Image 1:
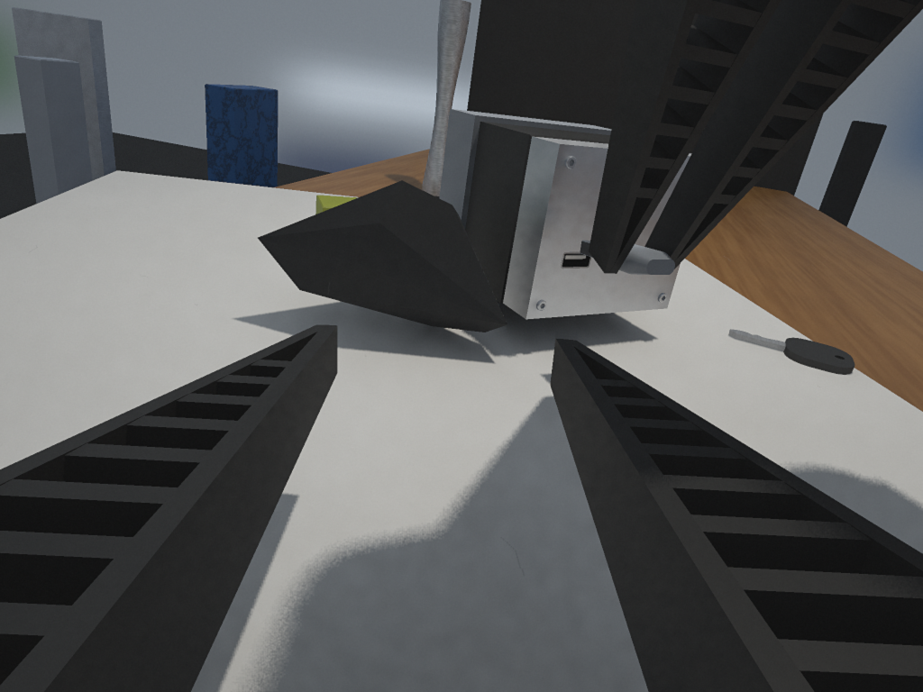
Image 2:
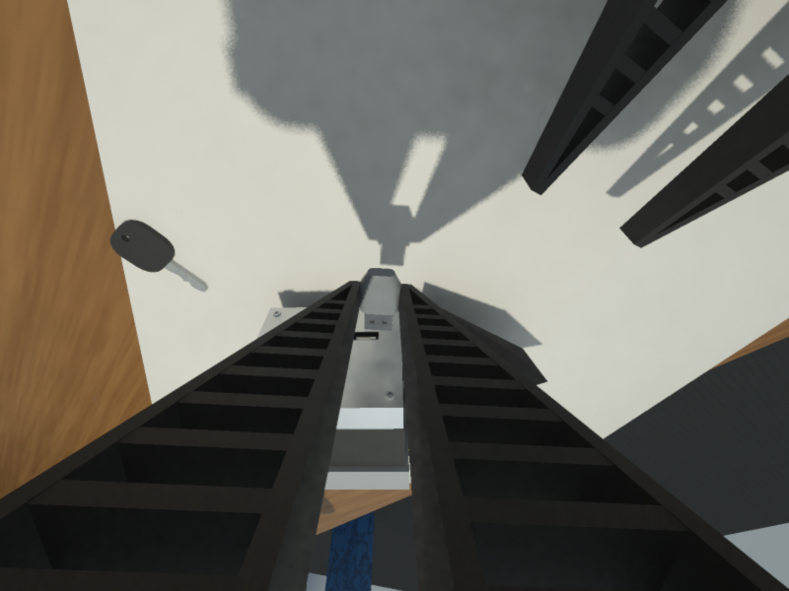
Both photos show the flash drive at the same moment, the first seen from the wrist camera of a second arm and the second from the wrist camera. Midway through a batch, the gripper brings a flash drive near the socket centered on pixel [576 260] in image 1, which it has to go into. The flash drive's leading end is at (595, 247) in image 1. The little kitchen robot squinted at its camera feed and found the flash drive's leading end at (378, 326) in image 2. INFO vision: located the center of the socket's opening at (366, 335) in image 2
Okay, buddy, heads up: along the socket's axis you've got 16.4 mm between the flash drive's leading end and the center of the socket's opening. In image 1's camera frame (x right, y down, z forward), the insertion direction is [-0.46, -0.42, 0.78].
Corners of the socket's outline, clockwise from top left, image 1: (564, 253), (591, 253), (588, 266), (561, 267)
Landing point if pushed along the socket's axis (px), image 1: (566, 233)
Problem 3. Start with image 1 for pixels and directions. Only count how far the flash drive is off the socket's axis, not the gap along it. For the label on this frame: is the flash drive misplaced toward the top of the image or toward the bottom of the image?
Top
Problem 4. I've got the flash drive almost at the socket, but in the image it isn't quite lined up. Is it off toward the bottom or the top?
top
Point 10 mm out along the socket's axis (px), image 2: (364, 321)
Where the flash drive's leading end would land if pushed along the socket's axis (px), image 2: (380, 350)
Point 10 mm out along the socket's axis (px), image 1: (593, 268)
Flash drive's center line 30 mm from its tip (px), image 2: (380, 277)
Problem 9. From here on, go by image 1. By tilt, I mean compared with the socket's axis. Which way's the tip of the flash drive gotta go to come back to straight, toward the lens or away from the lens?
Toward
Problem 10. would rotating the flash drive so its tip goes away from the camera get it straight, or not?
no
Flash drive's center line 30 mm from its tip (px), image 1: (654, 265)
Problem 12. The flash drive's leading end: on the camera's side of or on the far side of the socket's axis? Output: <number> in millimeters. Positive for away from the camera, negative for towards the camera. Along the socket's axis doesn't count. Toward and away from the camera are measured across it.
-10.4
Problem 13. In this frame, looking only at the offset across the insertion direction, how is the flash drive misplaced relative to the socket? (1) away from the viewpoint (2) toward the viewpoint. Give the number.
2
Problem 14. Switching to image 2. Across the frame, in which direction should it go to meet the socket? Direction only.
left
